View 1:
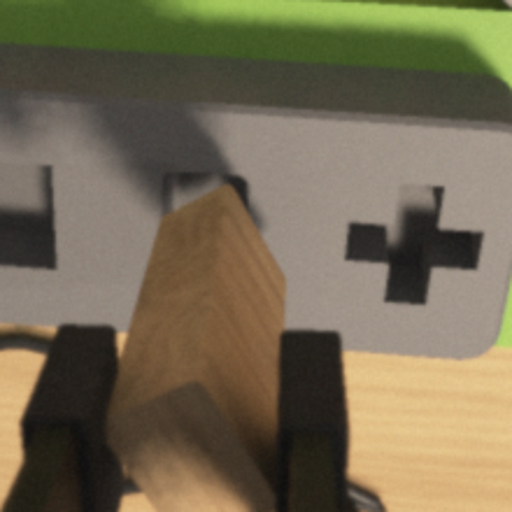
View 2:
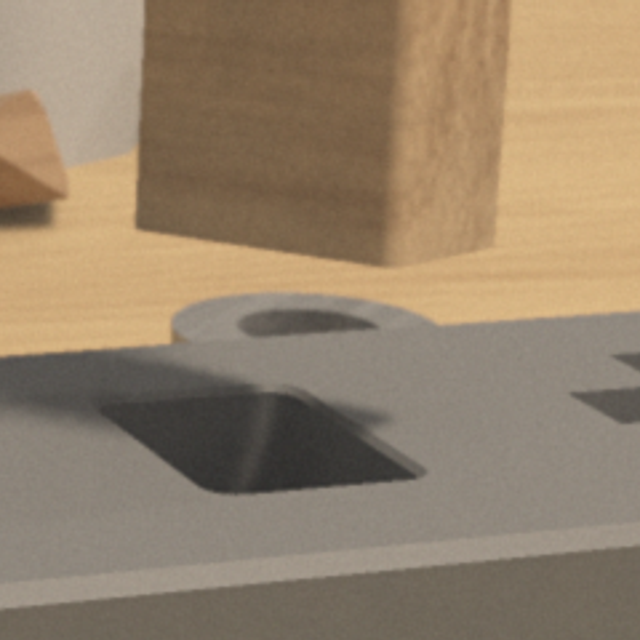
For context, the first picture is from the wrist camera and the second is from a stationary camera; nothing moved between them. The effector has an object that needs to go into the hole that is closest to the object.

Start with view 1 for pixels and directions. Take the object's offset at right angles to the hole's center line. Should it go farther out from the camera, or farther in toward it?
Farther out from the camera, 3.1 mm.
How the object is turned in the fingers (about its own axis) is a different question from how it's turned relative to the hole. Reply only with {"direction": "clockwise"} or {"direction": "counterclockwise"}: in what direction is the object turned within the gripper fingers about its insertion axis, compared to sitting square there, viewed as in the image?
{"direction": "counterclockwise"}
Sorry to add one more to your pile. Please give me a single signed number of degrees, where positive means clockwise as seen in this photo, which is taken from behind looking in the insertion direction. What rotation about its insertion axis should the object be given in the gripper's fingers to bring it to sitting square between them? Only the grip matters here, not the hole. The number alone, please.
30
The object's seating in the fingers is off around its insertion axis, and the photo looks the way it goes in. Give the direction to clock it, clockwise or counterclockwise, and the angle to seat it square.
clockwise, 30°
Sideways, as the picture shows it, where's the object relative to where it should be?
Too far right
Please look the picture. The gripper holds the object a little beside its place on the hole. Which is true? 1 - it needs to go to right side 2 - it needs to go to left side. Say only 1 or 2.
2
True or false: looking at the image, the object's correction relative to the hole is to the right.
False
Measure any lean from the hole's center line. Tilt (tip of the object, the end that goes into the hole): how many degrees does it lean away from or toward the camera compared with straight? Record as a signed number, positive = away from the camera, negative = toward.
5°
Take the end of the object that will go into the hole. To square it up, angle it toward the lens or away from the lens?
Toward the lens
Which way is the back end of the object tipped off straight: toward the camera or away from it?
The back end is tipped toward the camera.
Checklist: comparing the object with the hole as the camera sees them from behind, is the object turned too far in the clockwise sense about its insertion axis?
No
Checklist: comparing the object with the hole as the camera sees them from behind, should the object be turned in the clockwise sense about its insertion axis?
Yes
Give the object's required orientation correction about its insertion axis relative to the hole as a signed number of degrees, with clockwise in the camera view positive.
32°
